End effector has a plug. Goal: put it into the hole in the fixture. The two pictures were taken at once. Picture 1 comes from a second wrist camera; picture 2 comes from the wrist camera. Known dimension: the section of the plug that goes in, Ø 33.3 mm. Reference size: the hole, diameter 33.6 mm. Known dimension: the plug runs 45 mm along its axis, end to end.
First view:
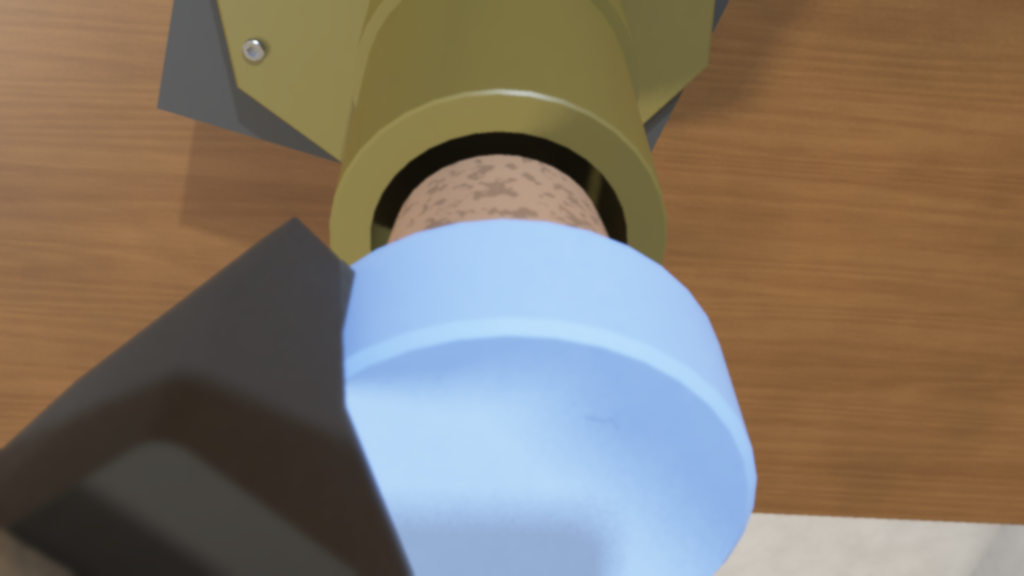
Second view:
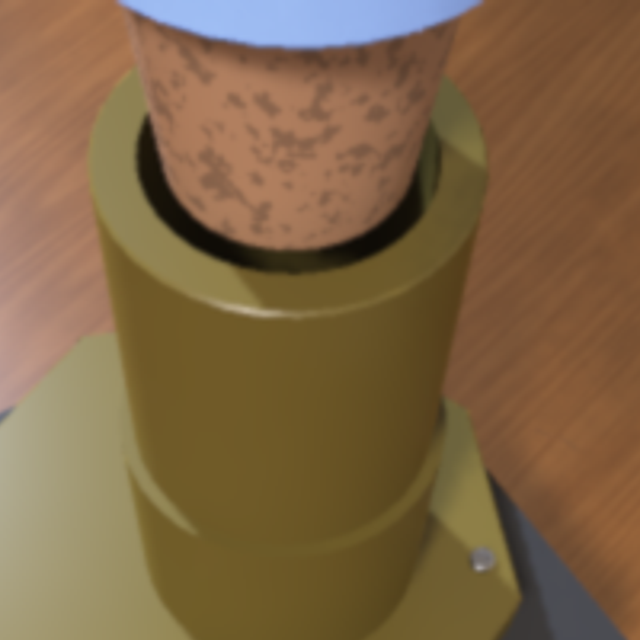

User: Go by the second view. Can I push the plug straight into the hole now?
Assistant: Yes. It's lined up and straight, so guide it straight in.
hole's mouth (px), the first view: [499, 246]
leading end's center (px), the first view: [498, 248]
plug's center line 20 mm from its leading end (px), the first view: [501, 347]
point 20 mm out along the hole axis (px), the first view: [500, 346]
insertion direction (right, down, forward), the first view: [-0.02, -0.61, 0.79]
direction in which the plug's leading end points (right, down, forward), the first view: [-0.03, -0.61, 0.80]
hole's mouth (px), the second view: [288, 153]
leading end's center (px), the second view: [288, 152]
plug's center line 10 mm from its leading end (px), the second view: [290, 66]
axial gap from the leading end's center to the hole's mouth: 0 mm
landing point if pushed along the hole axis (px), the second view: [288, 154]
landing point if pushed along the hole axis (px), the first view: [498, 247]
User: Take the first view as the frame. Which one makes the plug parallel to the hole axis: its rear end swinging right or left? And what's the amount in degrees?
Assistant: 0°
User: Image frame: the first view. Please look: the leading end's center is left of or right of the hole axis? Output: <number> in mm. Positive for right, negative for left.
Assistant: 0
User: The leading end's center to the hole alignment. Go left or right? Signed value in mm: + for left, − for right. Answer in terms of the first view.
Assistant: 0
